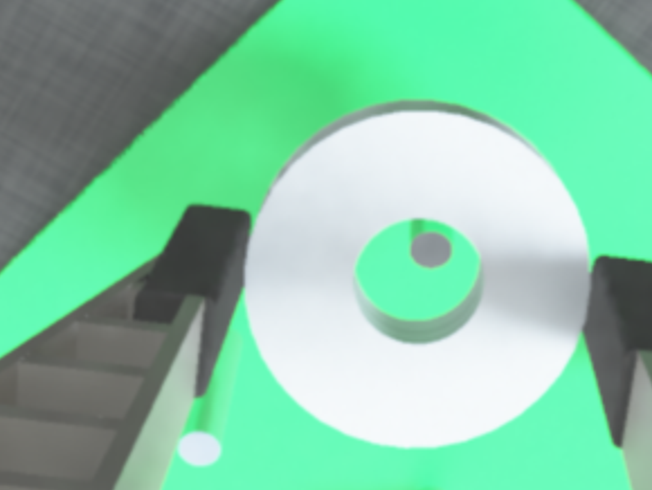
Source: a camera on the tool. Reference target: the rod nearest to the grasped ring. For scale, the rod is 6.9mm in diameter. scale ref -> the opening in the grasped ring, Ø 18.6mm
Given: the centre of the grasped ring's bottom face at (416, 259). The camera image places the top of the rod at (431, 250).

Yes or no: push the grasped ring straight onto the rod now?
No. Swing the grasped ring's tail end 2.2° to the left and 15.9° away from the viewer, pivoting on its leading end. Then guide it straight on.
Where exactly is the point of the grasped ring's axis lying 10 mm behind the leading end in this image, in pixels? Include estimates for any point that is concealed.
(418, 281)
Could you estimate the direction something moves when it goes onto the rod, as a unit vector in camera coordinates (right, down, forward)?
[-0.01, -0.39, 0.92]
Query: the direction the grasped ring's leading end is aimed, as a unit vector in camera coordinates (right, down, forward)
[-0.05, -0.12, 0.99]
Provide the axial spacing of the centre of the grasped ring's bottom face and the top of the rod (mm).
7
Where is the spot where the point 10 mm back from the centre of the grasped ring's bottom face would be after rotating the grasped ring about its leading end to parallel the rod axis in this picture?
(416, 299)
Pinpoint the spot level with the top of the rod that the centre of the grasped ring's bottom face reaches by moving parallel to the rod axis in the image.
(416, 234)
